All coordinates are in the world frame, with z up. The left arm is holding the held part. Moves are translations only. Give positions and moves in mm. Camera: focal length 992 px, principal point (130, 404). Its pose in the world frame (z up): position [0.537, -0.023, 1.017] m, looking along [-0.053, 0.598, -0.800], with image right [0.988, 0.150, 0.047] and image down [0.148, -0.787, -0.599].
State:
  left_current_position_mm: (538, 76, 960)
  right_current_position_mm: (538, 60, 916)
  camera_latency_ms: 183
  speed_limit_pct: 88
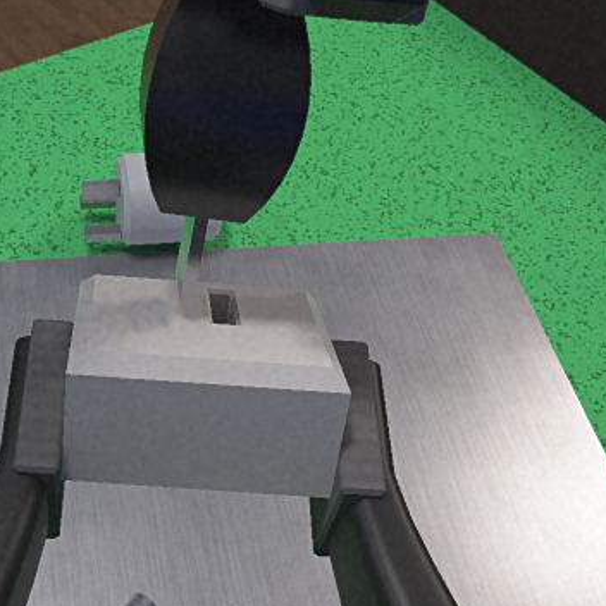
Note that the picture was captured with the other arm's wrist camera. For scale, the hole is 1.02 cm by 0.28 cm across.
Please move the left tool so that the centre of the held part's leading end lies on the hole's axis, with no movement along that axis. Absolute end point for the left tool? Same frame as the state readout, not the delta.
(543, 78, 959)

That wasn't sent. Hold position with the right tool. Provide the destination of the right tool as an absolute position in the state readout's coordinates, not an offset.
(538, 60, 916)
